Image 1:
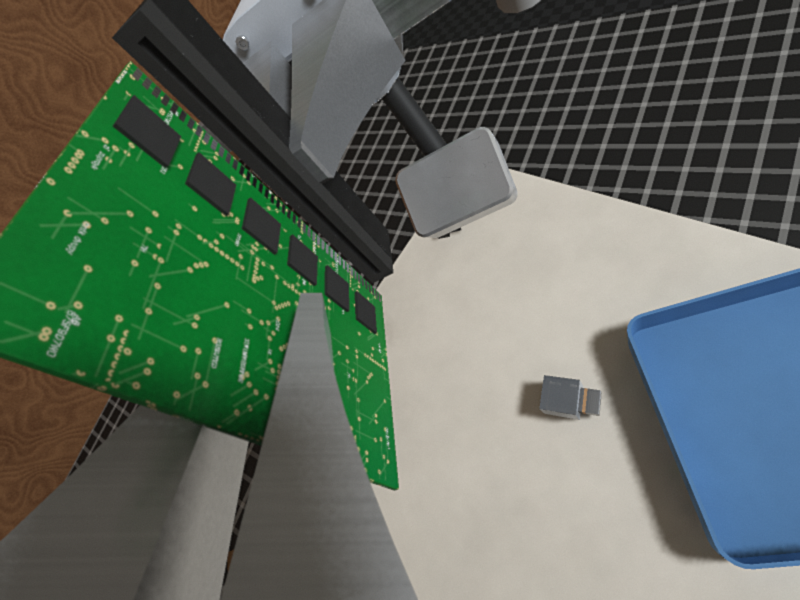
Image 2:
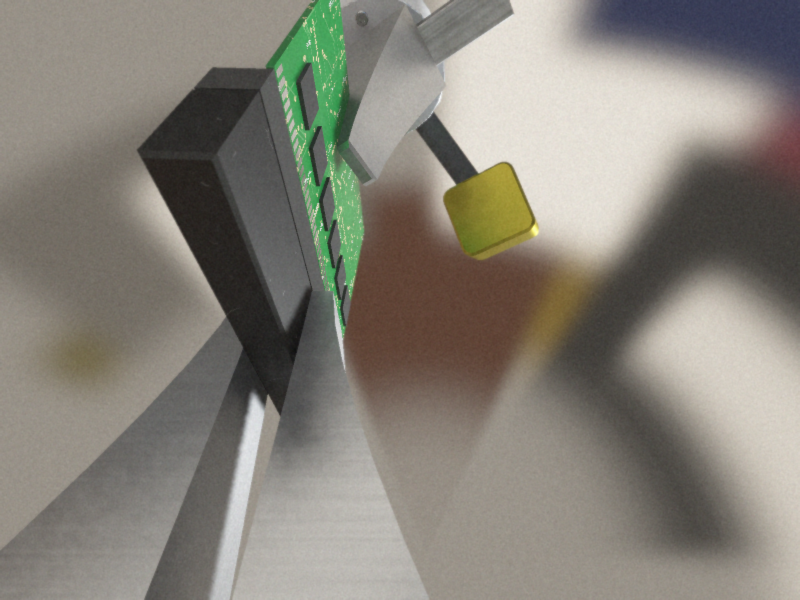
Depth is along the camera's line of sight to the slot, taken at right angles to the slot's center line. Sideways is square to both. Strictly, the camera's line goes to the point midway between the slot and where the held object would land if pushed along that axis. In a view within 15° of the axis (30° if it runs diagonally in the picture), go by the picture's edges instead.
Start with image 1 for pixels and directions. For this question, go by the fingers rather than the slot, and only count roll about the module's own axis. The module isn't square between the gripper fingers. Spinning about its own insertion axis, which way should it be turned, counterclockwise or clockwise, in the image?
clockwise
